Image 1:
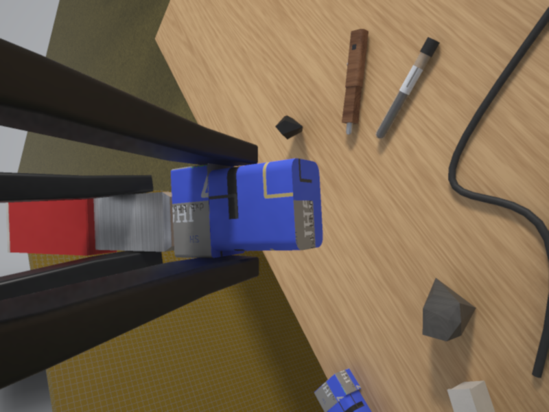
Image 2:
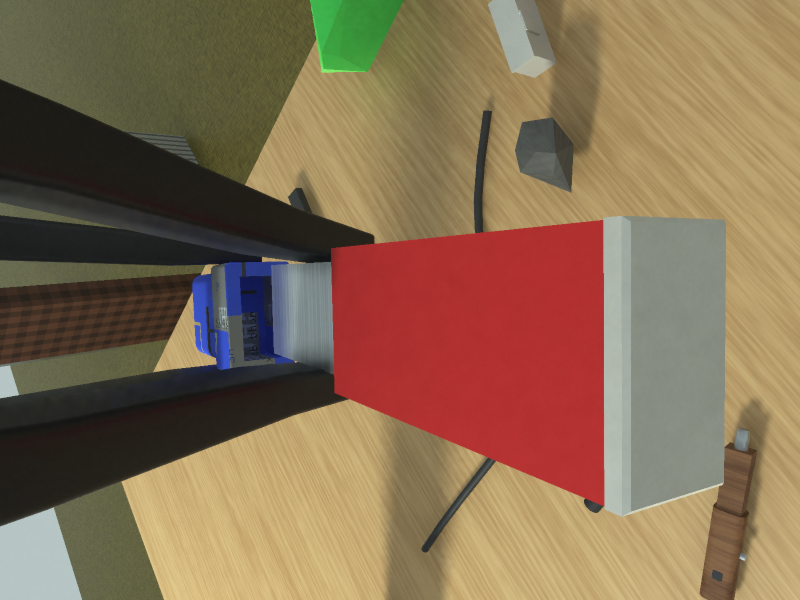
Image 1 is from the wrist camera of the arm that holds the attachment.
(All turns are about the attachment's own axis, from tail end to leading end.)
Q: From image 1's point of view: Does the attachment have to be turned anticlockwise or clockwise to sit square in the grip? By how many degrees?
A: 0.3 degrees clockwise
